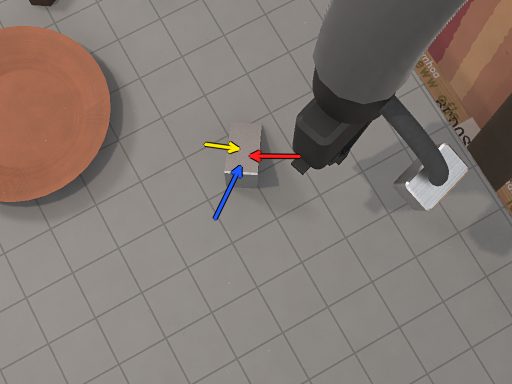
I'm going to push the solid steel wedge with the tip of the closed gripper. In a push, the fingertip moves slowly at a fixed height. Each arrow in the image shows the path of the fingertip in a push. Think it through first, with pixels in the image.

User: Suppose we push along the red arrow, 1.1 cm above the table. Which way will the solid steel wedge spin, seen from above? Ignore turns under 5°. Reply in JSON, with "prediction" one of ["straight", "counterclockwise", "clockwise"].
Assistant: Center of mass: (243, 160)
Path: (299, 156) to (251, 155)
Looking along the push, its line passes 0.5 cm right of the center of mass.
Pushing on the right turns it counterclockwise.
Answer: {"prediction": "counterclockwise"}
